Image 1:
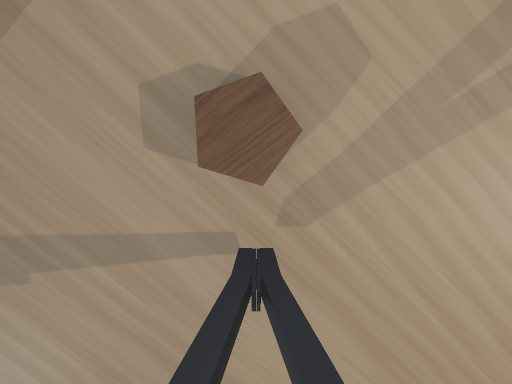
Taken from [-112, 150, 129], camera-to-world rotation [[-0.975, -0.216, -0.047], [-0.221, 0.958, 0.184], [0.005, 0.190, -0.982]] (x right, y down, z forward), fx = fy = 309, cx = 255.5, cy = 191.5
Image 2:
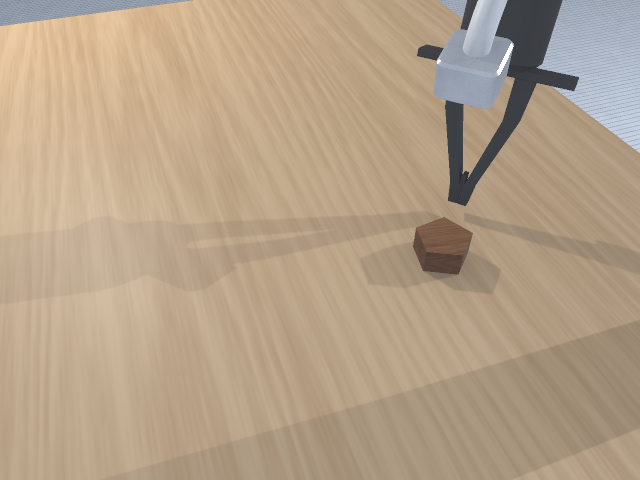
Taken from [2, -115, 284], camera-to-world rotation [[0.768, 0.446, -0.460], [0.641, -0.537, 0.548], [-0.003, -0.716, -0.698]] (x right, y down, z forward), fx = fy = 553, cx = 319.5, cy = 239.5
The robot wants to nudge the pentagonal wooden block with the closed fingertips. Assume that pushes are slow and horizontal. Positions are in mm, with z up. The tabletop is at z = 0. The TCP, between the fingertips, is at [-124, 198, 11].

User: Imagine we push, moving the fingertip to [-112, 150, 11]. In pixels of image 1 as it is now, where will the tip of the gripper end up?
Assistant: [253, 132]

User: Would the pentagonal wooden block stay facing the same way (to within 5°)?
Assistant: No
